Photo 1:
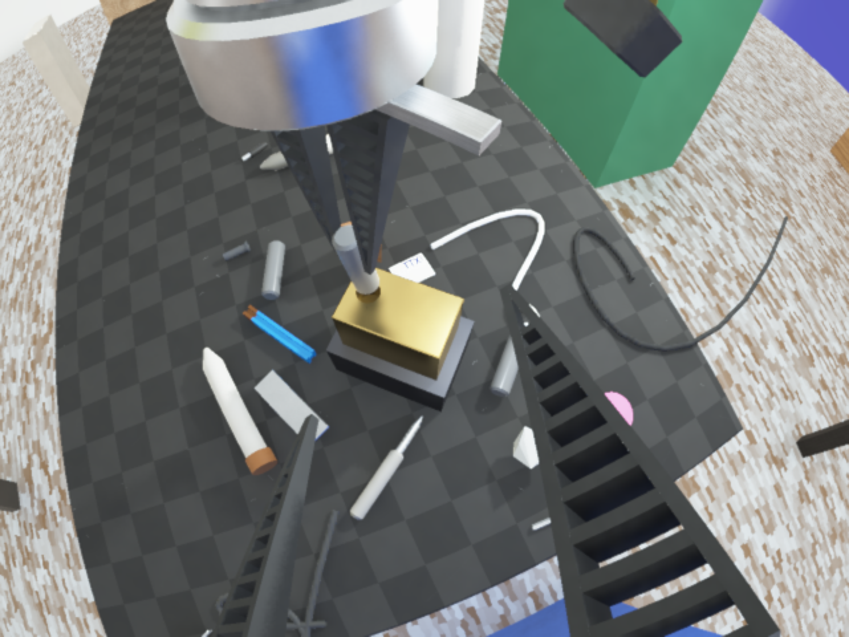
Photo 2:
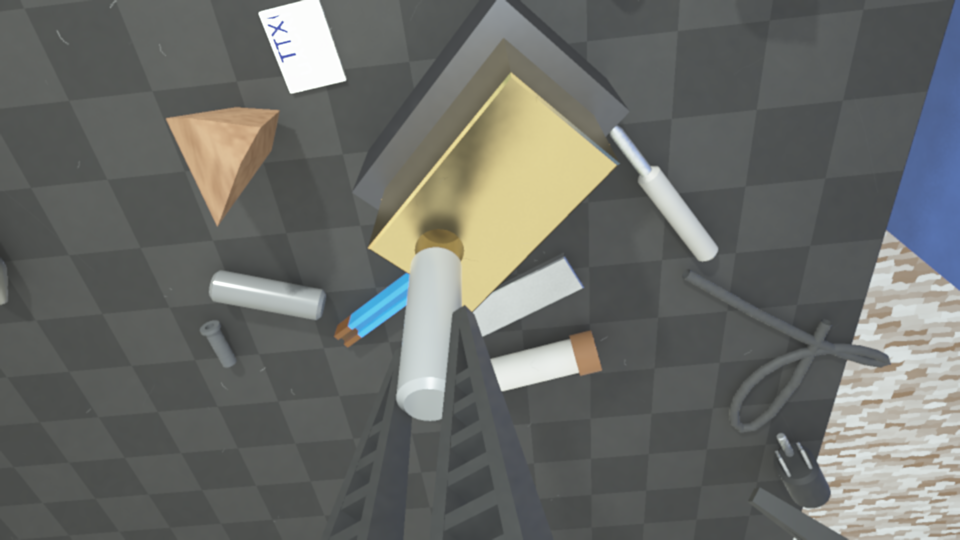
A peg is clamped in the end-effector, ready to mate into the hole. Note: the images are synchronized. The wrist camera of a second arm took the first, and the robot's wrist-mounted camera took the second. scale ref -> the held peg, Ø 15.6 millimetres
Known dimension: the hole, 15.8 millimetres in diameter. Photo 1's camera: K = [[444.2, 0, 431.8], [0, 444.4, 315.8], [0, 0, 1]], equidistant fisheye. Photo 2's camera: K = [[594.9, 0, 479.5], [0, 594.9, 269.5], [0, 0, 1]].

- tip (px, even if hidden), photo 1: (367, 283)
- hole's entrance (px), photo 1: (368, 291)
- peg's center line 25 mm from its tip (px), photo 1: (358, 263)
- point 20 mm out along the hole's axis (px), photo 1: (364, 275)
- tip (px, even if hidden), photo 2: (436, 264)
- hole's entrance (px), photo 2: (439, 250)
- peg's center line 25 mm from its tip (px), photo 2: (433, 321)
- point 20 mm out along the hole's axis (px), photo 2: (436, 286)
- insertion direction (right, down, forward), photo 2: [-0.01, -0.54, 0.84]
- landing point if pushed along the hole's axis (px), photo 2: (437, 249)
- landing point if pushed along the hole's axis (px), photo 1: (368, 290)

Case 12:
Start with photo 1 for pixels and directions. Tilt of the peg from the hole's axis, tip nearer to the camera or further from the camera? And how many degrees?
1° further

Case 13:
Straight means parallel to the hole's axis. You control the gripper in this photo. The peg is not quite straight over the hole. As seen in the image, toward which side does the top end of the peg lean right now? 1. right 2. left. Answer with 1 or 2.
2

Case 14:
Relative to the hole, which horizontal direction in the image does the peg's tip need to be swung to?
Left
